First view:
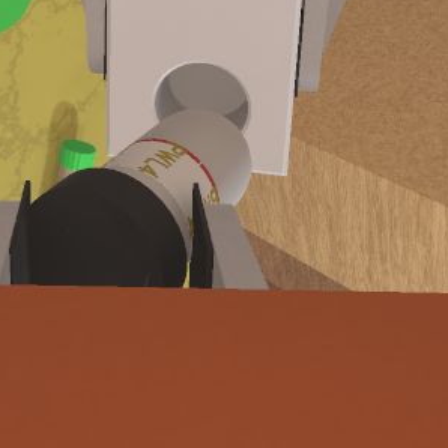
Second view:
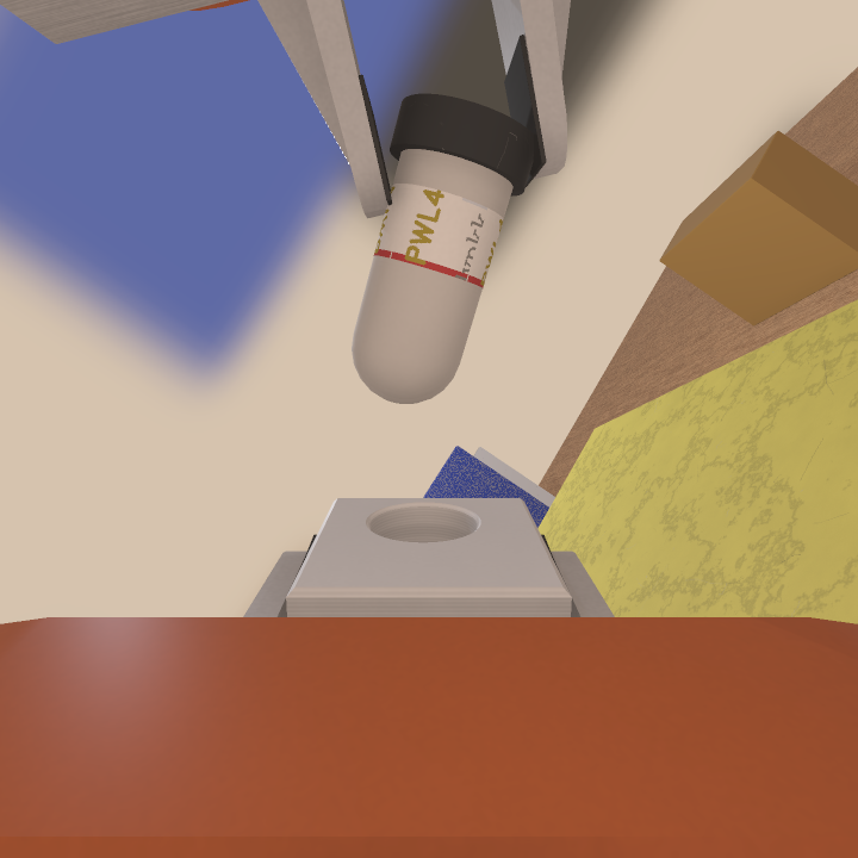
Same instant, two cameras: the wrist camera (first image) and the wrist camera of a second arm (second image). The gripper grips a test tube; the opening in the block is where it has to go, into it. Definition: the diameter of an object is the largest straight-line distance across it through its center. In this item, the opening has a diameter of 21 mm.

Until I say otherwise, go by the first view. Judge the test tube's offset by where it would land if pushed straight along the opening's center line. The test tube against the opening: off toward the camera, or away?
toward the camera
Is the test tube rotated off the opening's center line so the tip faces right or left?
right
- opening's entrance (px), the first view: (200, 108)
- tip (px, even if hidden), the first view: (216, 144)
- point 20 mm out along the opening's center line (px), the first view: (189, 143)
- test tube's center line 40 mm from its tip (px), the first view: (116, 239)
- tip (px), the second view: (392, 400)
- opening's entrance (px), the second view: (423, 520)
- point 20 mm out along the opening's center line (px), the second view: (423, 419)
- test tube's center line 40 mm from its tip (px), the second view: (455, 177)
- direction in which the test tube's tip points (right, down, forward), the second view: [-0.28, 0.94, 0.19]
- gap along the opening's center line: 24.1 mm
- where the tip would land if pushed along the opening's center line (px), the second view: (394, 524)
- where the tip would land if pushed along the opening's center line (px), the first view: (226, 100)
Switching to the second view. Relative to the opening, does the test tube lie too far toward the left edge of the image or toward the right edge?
It lies too far toward the left edge.
